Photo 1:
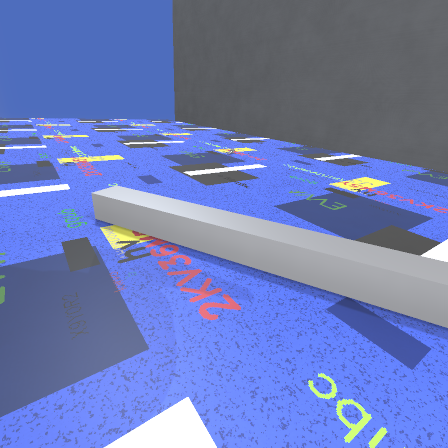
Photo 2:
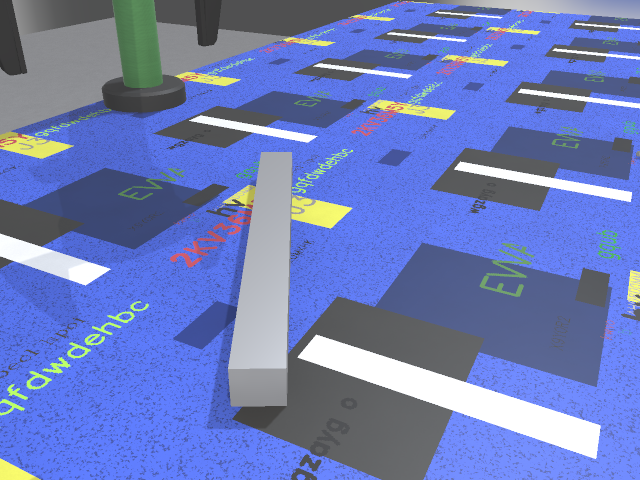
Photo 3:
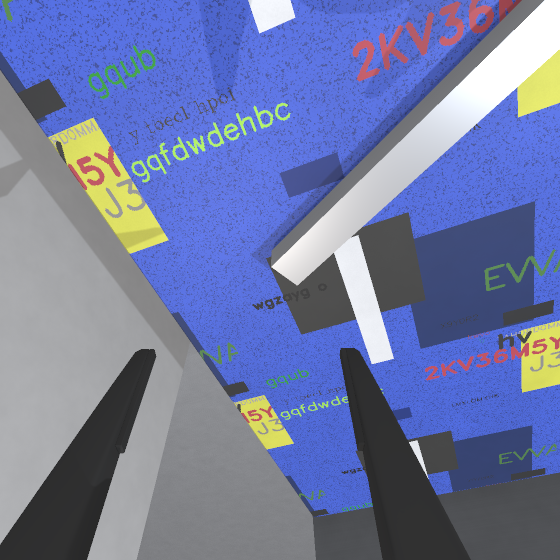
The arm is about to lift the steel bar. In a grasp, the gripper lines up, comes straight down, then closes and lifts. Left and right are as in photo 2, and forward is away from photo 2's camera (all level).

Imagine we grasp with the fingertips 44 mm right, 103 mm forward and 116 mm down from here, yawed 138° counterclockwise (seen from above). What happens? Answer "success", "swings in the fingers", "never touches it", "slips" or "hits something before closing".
never touches it

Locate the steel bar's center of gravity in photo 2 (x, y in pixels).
(270, 242)
